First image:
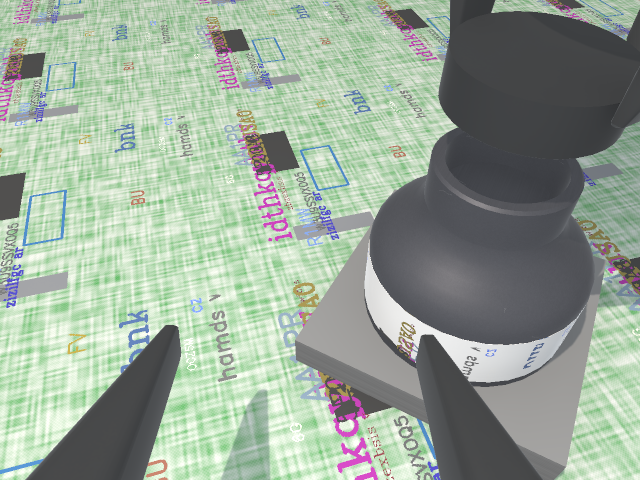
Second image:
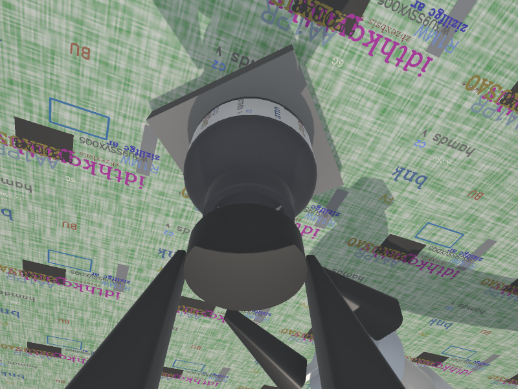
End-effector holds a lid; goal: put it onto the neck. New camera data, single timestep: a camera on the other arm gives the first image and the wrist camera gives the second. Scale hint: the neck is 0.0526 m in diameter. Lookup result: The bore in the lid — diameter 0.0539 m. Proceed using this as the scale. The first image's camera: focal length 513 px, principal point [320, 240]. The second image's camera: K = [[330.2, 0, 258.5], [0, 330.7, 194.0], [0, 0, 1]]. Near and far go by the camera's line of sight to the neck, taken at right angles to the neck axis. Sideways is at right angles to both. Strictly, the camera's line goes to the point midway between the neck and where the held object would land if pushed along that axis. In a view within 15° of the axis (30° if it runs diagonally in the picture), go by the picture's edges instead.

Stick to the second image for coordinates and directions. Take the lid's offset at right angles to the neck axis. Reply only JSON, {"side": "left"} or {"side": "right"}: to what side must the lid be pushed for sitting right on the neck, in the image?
{"side": "right"}

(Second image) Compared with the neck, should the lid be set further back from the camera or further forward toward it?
Further back
